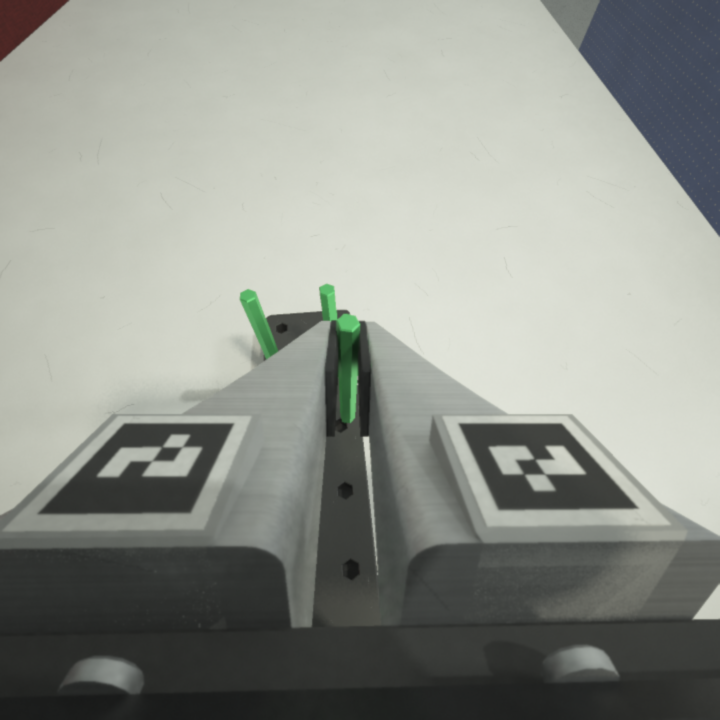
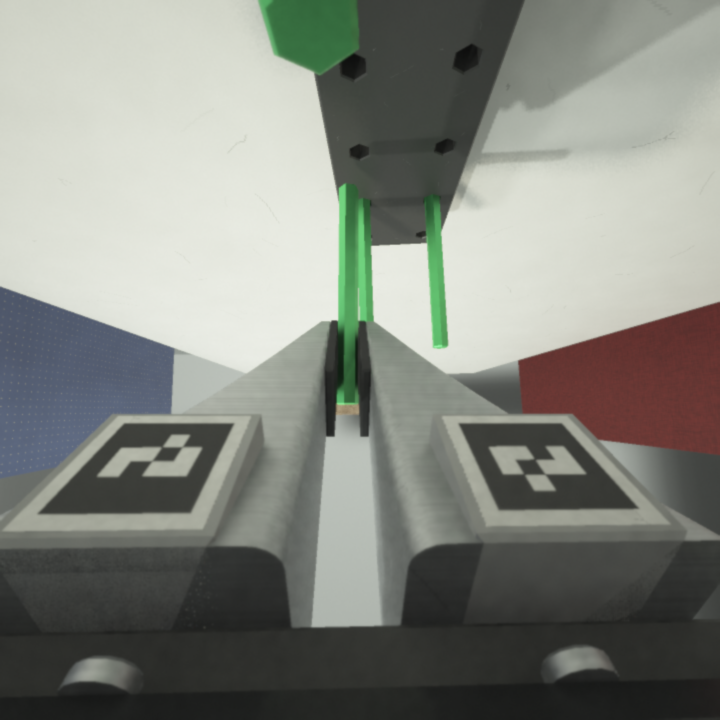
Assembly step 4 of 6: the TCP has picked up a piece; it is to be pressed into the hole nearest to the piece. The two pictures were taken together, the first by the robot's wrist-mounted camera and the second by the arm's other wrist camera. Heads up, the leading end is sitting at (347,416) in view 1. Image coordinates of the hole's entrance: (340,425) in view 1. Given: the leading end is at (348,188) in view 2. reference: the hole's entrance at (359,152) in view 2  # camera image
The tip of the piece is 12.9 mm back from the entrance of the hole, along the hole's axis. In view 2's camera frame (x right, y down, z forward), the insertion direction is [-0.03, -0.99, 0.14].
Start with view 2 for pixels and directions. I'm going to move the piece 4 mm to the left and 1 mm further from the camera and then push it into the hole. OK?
No. That move goes the wrong way. Turn the piece 15° clockwise, as seen from its rear end. Move the piece 4 mm to the right and 1 mm further from the camera. Then slide it straight in.
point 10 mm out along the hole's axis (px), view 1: (339,417)
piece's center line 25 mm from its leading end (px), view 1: (347,391)
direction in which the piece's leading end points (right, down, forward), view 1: [-0.03, 0.50, 0.86]
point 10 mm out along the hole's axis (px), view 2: (360,181)
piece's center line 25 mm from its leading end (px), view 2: (348,266)
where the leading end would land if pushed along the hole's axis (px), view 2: (348,150)
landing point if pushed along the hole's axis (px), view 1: (348,427)
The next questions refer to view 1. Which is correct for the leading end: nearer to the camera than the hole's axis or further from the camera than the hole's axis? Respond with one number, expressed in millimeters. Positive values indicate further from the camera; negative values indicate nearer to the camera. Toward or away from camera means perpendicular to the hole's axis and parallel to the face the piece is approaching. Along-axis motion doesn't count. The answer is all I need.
-1
